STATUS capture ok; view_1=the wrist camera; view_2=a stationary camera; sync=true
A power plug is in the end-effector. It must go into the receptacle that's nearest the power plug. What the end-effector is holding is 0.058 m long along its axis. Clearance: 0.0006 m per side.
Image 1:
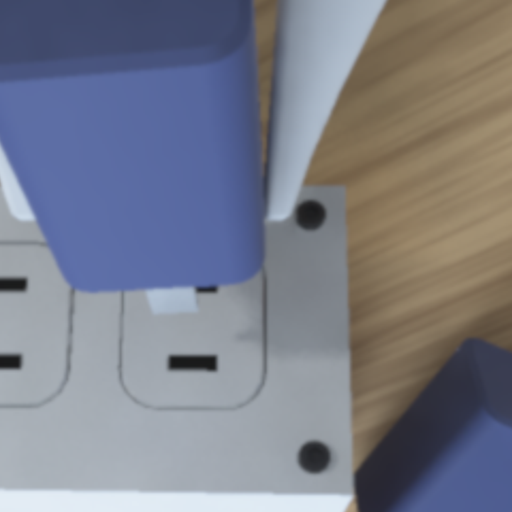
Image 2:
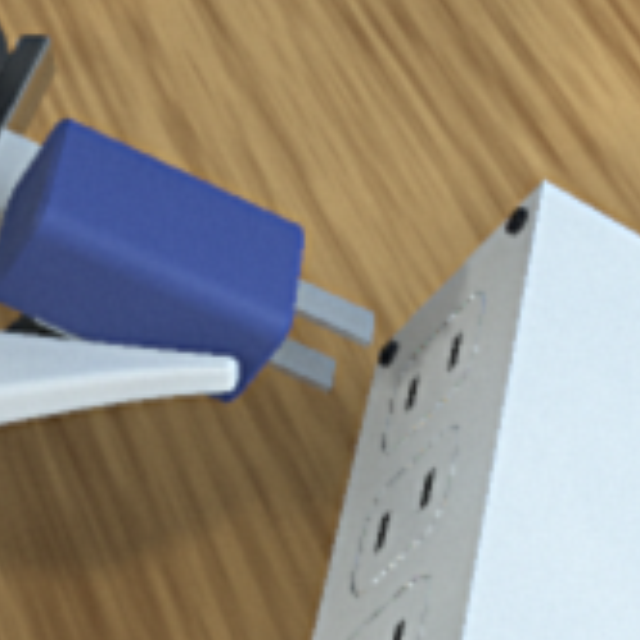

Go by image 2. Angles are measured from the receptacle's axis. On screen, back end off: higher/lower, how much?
Lower, 5°

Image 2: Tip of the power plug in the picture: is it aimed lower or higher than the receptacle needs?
higher

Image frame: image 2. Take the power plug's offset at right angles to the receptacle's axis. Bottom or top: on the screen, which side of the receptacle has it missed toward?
bottom

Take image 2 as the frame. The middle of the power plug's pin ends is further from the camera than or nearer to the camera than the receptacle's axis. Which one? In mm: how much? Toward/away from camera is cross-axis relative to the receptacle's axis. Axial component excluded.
0.4 mm further

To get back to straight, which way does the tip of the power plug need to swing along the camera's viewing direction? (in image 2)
Toward the camera

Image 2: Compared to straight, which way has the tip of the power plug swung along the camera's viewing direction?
Away from the camera

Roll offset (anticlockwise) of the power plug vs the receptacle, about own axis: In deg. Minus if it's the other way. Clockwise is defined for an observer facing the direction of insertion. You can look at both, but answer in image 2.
2

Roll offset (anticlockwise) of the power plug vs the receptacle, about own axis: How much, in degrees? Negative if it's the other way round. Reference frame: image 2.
2
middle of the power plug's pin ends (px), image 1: (175, 268)
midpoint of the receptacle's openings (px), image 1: (193, 323)
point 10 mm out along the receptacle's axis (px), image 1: (192, 296)
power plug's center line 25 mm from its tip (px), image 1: (151, 169)
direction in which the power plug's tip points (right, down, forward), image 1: [0.14, 0.30, 0.94]
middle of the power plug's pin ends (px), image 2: (352, 354)
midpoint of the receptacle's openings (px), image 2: (433, 372)
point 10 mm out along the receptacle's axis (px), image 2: (380, 342)
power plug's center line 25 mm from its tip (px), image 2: (212, 290)
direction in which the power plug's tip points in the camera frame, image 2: [0.88, 0.42, 0.23]
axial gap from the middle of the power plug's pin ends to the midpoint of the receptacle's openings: 13.0 mm
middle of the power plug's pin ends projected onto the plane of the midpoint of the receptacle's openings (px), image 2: (420, 392)
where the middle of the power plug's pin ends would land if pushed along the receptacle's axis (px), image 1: (178, 305)
